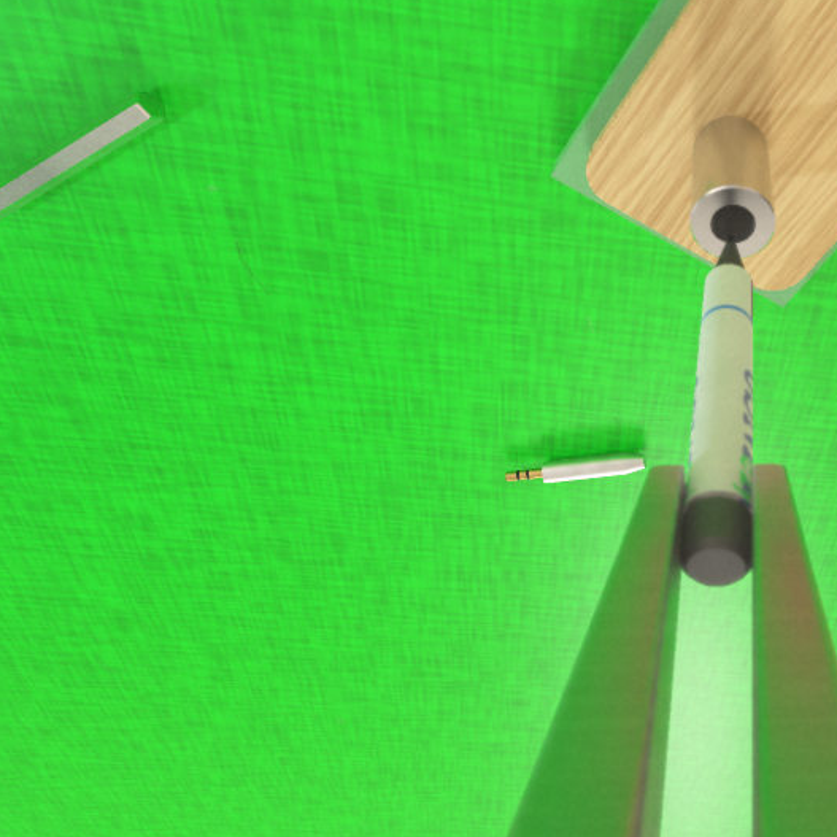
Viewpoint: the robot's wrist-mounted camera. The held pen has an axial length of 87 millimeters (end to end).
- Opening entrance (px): (733,224)
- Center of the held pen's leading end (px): (731,236)
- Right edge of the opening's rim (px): (755,223)
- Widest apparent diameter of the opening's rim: 46 px
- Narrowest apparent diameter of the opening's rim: 39 px
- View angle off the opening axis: 31°
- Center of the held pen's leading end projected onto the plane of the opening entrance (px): (730,230)
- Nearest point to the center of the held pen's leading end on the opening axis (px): (733,230)
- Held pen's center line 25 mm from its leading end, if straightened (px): (733,306)
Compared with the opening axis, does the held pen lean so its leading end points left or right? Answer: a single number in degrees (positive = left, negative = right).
-2
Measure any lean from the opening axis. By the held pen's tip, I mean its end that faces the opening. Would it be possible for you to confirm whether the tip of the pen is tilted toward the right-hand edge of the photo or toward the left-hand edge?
It is tilted toward the right-hand edge.
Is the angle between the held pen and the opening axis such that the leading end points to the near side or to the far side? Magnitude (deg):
4° to the far side
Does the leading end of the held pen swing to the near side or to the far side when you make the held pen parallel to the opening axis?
Near side
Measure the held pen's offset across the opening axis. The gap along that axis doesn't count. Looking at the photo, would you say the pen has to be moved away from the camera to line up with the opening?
No
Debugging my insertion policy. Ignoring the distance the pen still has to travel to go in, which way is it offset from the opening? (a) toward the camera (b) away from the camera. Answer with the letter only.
b
